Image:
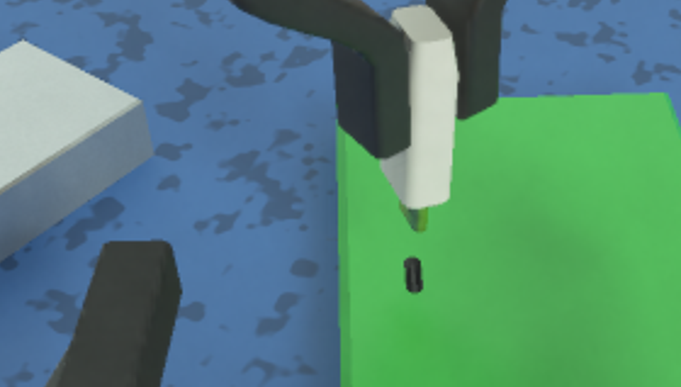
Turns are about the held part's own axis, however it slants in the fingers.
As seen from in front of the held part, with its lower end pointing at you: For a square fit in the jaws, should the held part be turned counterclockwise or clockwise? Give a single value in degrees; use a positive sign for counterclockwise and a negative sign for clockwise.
-15
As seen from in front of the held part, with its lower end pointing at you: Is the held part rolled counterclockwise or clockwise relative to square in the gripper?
Counterclockwise
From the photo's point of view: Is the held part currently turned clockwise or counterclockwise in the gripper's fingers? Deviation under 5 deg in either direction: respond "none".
Clockwise
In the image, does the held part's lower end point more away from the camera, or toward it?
Away
